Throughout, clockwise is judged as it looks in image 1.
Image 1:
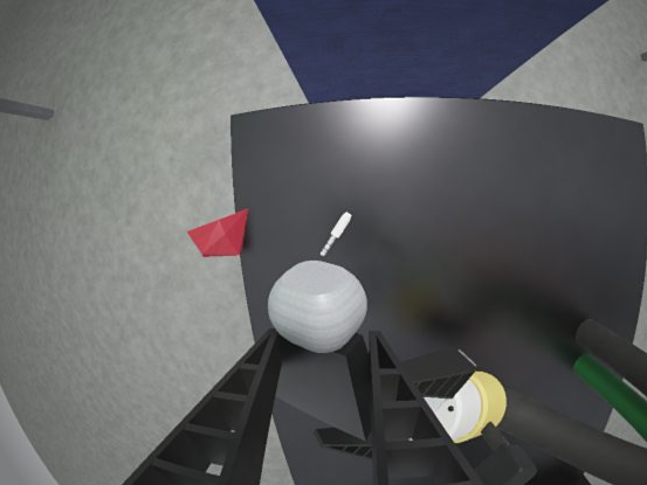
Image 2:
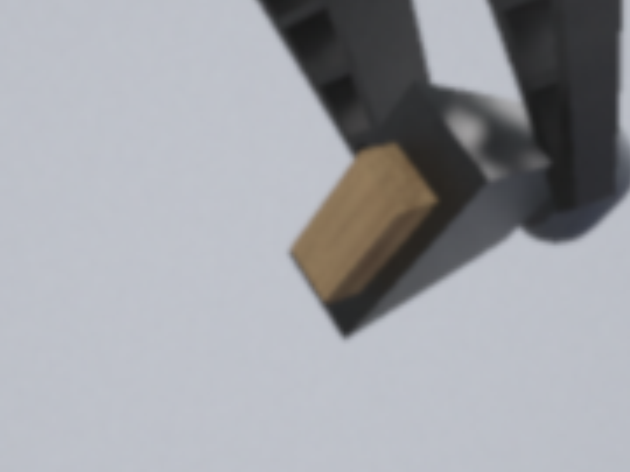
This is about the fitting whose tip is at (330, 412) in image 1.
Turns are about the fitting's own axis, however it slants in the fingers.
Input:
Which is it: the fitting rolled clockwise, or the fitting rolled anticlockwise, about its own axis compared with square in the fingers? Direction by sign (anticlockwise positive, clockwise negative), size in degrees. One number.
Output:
-28
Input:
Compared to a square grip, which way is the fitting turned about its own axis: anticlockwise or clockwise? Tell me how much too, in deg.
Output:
clockwise, 28 degrees
